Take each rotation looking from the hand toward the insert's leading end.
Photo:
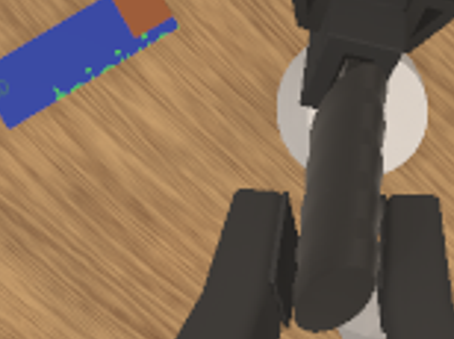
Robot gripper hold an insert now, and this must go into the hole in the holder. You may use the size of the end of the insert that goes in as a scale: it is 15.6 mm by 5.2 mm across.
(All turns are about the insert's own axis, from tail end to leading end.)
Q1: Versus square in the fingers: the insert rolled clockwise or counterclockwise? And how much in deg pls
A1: clockwise, 19.7°

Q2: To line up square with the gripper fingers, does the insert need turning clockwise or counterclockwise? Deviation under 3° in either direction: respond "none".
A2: counterclockwise
